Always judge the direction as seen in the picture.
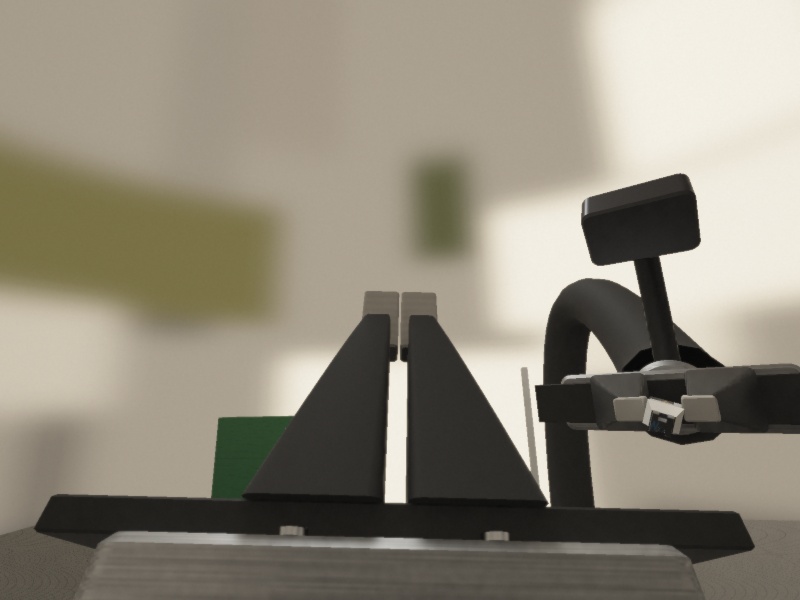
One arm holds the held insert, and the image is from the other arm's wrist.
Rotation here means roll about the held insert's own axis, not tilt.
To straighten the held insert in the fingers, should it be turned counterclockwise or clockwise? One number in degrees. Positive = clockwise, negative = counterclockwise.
-19
